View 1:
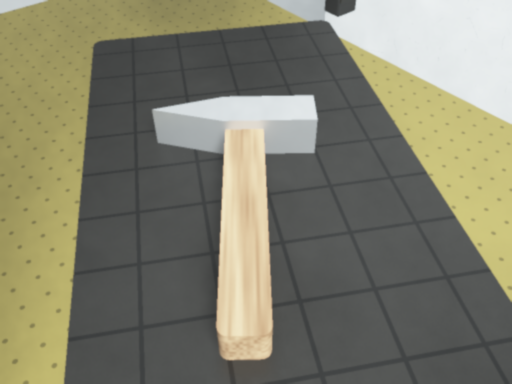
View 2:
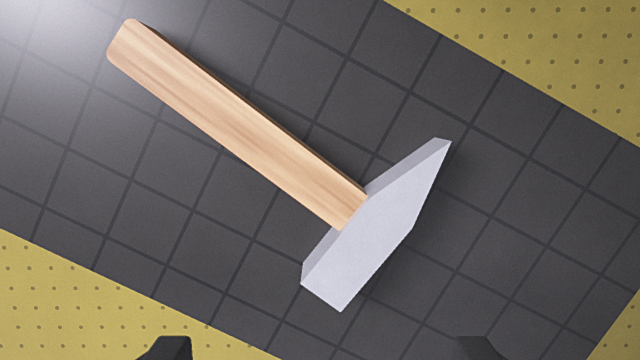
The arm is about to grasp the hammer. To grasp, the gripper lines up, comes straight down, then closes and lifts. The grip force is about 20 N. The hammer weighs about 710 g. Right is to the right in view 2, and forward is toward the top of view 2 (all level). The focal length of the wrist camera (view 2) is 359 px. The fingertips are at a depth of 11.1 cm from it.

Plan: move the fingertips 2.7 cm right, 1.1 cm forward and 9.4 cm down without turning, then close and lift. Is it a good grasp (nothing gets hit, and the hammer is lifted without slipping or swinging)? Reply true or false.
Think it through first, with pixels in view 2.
Open fingertips: [299, 225] and [441, 225]
Their height above the table: 3.3 cm
Way in: clear.
Between the pads: nothing. They close 0.3 cm short of it.
Answer: false

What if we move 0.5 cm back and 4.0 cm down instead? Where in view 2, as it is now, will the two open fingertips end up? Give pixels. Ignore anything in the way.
[227, 300] and [416, 301]

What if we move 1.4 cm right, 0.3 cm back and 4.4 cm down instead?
[262, 293] and [448, 293]

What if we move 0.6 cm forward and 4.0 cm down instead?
[226, 277] and [417, 277]

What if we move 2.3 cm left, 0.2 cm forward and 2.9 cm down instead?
[161, 300] and [366, 300]

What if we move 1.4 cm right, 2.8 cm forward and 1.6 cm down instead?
[245, 250] and [481, 250]

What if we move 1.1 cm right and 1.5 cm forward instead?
[225, 309] and [490, 309]
